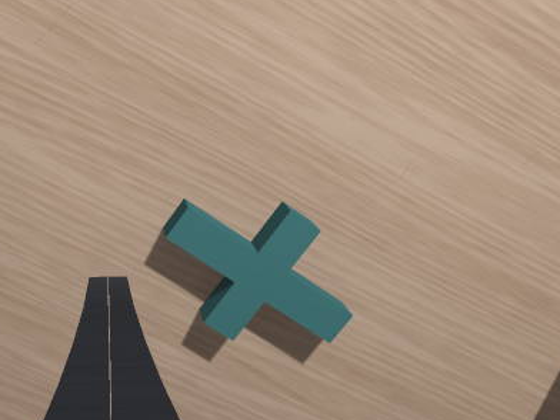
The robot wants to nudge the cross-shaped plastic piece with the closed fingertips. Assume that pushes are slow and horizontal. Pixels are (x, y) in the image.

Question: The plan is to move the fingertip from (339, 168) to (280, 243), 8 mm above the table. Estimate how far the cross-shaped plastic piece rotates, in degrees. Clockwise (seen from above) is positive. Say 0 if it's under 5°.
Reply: 0

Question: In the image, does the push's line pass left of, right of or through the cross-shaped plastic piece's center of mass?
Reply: Through it

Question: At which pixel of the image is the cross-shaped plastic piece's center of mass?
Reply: (257, 271)

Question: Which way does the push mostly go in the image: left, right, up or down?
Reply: down
